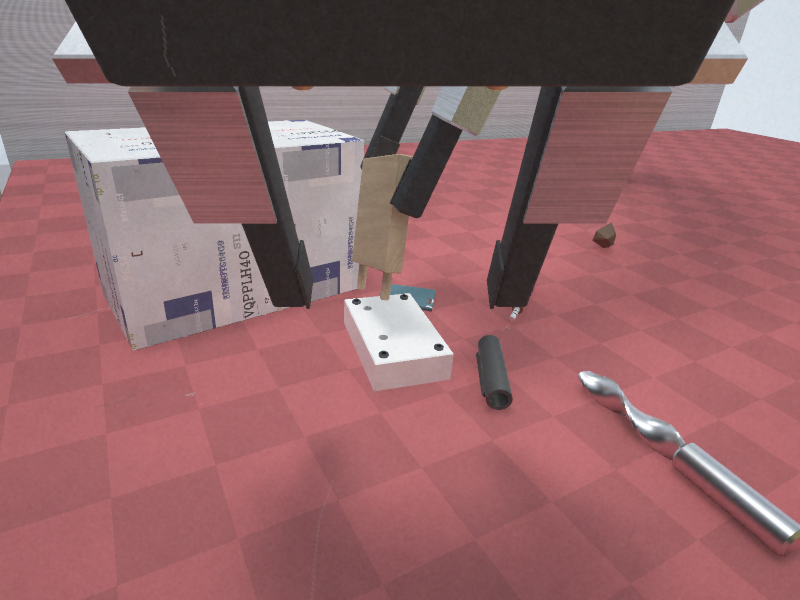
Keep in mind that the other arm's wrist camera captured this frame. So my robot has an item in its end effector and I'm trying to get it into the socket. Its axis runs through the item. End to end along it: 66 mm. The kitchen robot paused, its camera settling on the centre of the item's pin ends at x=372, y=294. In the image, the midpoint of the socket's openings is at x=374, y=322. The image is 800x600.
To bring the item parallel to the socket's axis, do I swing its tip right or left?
right
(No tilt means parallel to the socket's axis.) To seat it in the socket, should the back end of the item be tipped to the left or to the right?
left
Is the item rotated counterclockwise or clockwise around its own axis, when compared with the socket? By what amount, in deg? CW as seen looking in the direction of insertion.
7° counterclockwise
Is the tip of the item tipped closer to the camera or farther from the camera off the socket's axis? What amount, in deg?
19° closer
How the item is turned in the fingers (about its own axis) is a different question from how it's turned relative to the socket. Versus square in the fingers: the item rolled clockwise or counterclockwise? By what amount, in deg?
5° counterclockwise
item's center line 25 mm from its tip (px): x=377, y=244
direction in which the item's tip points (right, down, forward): [-0.12, 0.98, 0.15]
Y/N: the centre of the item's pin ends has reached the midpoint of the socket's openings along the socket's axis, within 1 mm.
no
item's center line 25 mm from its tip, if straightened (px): x=373, y=247
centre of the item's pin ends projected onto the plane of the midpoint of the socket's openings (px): x=370, y=322
